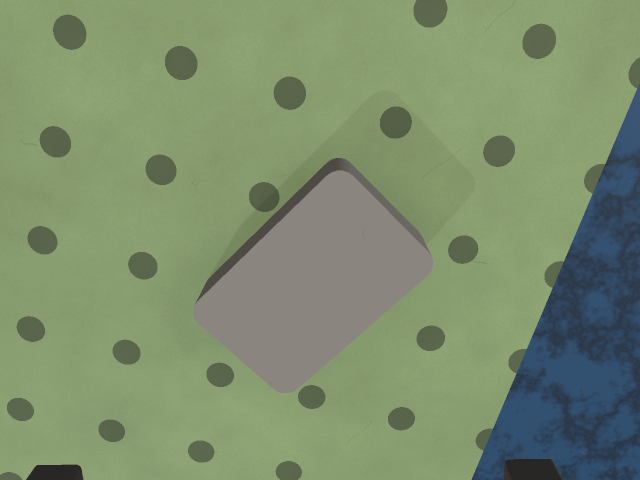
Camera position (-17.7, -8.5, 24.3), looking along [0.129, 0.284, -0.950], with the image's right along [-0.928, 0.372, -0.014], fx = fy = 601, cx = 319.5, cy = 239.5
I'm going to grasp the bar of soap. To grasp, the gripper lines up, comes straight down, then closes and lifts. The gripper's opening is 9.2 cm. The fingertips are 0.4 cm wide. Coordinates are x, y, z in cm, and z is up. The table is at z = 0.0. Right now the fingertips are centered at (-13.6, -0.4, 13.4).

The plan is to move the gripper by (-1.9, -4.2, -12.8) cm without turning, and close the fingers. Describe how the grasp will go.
A finger catches its edge, and pushes it aside.

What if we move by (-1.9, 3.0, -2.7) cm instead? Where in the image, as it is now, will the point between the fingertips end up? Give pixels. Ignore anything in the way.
(406, 472)

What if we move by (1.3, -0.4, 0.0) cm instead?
(229, 479)

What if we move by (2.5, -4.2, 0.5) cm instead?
(93, 361)
